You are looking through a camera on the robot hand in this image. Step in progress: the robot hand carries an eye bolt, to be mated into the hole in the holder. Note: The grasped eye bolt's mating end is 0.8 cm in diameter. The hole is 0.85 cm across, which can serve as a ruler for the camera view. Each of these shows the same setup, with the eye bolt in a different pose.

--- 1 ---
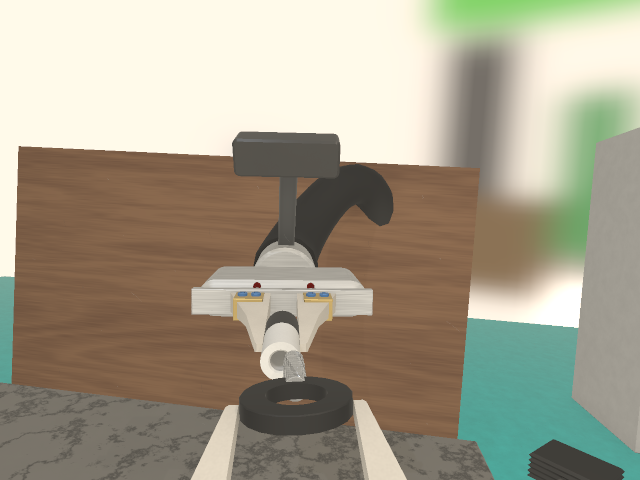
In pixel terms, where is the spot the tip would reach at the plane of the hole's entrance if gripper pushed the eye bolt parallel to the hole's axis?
(293, 355)
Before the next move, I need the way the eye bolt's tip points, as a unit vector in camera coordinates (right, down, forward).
[-0.08, 0.03, 1.00]

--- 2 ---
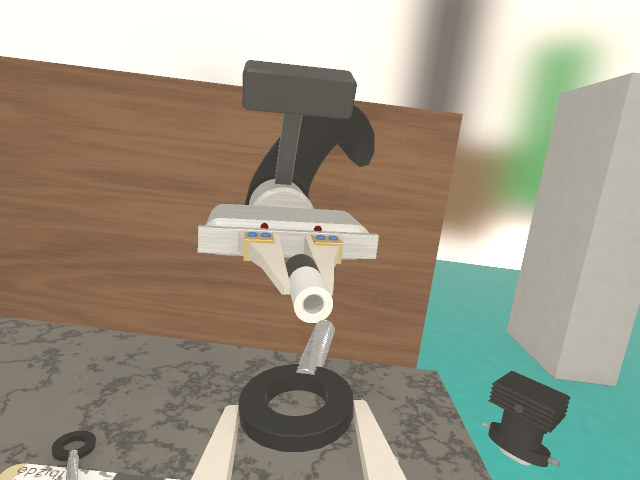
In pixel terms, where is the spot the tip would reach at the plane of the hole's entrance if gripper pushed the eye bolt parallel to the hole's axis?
(319, 314)
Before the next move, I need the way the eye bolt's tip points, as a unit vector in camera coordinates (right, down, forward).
[0.19, -0.26, 0.95]

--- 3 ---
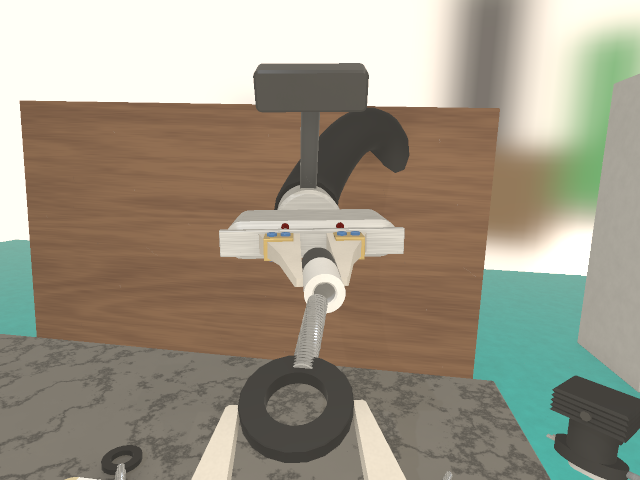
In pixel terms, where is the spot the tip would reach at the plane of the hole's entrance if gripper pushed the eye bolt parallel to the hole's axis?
(316, 295)
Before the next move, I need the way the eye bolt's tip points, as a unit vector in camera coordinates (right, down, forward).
[0.13, -0.50, 0.85]

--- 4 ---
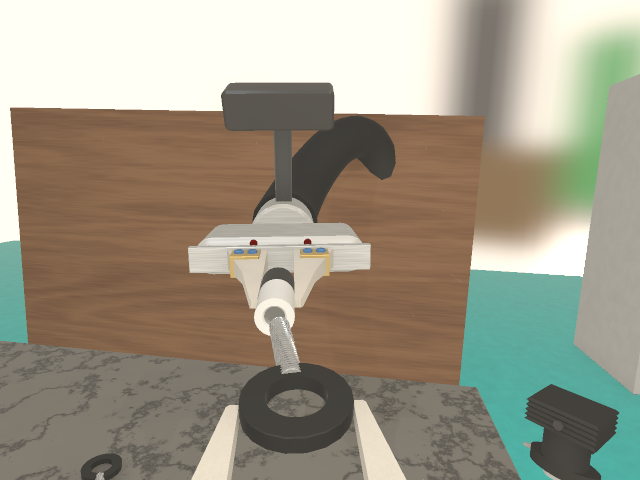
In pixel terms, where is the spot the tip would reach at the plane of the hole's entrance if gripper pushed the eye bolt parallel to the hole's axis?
(279, 317)
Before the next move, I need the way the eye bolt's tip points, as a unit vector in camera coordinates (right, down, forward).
[-0.20, -0.29, 0.94]
